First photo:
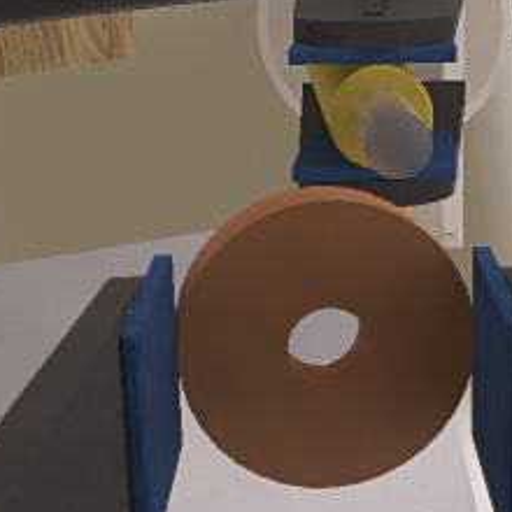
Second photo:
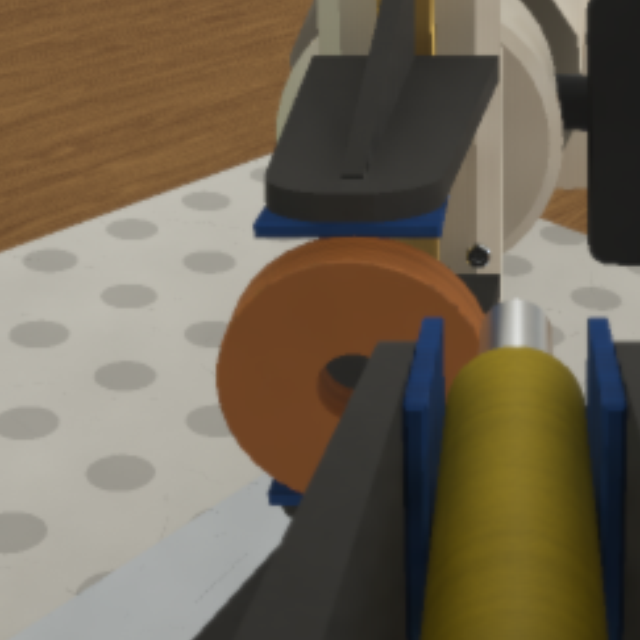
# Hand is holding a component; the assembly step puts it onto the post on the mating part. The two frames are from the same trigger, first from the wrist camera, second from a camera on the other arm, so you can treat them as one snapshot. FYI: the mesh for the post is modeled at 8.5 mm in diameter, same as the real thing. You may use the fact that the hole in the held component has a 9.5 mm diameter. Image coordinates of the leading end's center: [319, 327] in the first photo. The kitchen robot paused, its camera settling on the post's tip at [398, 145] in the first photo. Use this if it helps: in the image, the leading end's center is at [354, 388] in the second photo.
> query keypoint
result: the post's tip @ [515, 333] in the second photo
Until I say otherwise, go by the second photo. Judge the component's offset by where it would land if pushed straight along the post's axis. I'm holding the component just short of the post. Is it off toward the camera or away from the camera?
It's off away from the camera.

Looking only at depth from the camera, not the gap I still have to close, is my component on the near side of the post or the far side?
It's on the far side.
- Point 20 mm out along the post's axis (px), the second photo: [516, 277]
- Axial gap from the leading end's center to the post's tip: 8.8 mm
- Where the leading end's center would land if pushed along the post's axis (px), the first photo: [315, 306]

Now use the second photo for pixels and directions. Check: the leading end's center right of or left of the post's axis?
Left
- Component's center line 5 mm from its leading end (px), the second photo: [358, 369]
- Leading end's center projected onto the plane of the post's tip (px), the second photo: [347, 417]
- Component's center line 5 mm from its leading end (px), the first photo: [325, 339]

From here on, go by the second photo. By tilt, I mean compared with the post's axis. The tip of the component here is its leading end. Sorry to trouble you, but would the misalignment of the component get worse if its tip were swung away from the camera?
Yes

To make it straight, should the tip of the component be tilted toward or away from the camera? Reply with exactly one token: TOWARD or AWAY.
TOWARD
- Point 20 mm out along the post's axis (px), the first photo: [417, 176]

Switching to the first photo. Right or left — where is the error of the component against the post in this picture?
Left

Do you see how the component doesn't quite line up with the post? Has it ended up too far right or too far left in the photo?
It's ended up too far left.

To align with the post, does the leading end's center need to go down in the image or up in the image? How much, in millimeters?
Up, 20.5 mm

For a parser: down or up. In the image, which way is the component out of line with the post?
down
